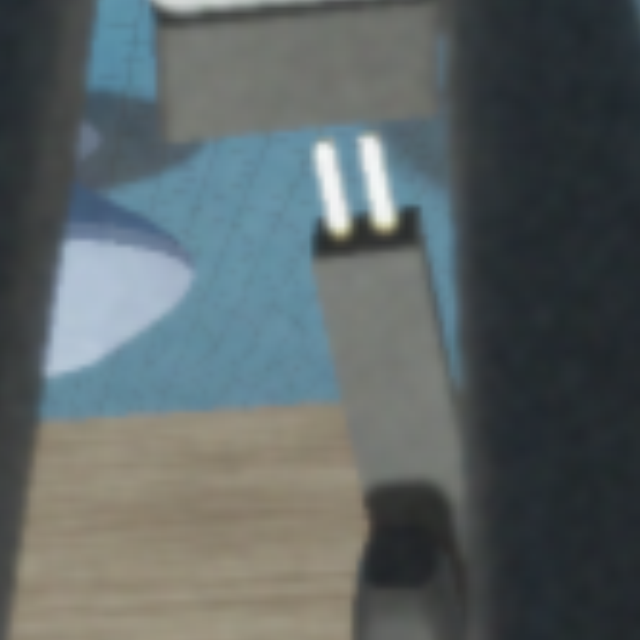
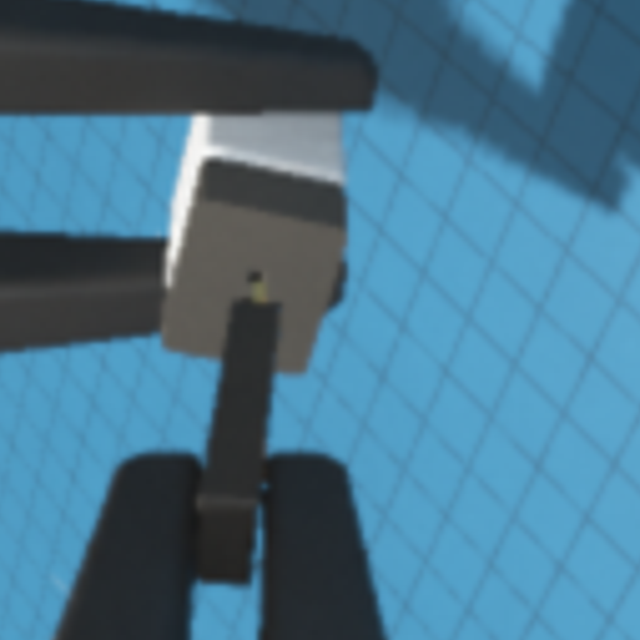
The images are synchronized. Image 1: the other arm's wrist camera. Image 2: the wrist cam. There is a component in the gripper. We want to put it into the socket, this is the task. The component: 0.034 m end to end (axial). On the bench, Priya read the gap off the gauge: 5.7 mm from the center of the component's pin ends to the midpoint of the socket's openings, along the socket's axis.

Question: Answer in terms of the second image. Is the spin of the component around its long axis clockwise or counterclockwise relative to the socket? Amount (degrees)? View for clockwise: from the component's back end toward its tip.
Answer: Hard to tell from this view: probably between 6° clockwise and 22° counterclockwise. A closer look or another angle would help.
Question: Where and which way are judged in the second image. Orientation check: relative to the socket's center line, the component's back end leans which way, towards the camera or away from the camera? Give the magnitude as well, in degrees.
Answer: 9° towards
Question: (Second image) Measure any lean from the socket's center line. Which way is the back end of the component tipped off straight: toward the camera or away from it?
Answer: The back end is tipped toward the camera.
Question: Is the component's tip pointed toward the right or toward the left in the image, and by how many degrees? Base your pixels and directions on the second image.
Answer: Toward the right, 3°
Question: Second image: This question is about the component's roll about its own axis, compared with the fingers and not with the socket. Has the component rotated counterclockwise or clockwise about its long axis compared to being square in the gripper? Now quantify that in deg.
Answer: Hard to tell from this view: probably between 19° clockwise and 9° counterclockwise. I'd look again from closer, or from another side.
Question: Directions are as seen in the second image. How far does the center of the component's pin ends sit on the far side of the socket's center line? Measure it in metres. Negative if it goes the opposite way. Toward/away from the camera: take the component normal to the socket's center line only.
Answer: -0.0028
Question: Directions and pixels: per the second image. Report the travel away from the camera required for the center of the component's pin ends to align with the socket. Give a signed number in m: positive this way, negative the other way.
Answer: 0.0028
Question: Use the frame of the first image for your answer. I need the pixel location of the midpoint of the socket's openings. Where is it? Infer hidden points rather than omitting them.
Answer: (290, 57)
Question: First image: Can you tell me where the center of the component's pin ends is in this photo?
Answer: (345, 139)
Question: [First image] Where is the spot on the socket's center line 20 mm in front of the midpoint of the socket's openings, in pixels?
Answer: (301, 348)
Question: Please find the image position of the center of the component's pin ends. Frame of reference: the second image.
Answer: (258, 302)
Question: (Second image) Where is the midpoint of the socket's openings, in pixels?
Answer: (252, 291)
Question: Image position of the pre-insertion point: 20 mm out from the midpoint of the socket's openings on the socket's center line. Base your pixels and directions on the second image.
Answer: (248, 451)
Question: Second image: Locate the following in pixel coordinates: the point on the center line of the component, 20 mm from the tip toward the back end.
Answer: (240, 431)
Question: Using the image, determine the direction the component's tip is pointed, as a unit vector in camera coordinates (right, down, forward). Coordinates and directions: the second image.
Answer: [0.02, -0.42, 0.91]
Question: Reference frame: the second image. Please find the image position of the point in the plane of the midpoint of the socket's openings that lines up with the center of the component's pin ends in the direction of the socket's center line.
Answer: (259, 261)
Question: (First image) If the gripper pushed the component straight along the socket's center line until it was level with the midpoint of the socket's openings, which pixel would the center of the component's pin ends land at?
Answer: (343, 53)
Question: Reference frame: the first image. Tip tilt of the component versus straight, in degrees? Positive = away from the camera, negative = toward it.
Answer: +4°
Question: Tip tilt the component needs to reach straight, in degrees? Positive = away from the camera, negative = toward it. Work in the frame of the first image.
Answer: -4°
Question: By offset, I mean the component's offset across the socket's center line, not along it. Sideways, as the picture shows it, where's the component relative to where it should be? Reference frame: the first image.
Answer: Too far right
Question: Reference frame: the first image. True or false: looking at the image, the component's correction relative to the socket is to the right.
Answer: False
